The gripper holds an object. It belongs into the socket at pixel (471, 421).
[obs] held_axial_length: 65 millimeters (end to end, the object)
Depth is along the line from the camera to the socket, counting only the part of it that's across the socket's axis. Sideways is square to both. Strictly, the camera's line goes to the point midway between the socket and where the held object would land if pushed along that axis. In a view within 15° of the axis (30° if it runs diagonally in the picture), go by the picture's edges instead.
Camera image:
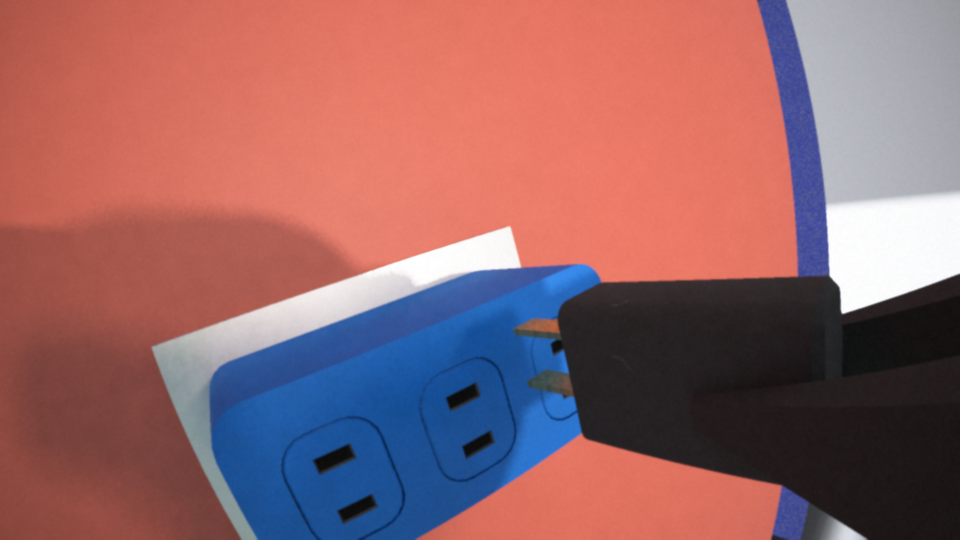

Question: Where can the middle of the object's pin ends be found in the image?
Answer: (529, 352)

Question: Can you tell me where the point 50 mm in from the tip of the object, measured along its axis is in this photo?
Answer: (745, 378)

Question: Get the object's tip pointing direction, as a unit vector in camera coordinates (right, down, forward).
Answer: [-0.59, 0.04, 0.80]

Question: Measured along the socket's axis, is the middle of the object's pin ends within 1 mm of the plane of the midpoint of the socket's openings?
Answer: No

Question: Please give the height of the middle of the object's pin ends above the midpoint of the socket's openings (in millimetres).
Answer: 6.5 mm

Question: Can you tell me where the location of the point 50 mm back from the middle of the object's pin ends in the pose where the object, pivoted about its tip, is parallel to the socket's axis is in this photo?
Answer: (738, 383)

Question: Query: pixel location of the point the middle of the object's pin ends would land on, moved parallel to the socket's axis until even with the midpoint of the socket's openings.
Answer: (512, 349)

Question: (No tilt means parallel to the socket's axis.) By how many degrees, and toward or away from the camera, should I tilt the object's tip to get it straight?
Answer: 3 degrees, away from the camera.

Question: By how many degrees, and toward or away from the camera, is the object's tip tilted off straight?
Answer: 3 degrees, toward the camera.

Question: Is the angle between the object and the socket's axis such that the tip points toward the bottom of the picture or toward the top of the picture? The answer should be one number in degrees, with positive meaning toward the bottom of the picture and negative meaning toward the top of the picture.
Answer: +1

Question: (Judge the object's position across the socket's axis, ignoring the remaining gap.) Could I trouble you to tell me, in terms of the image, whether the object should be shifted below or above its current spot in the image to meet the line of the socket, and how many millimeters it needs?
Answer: Below, 18.6 mm

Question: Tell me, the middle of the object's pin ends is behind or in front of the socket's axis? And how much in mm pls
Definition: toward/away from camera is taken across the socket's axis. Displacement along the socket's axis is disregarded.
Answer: Behind, 5.1 mm
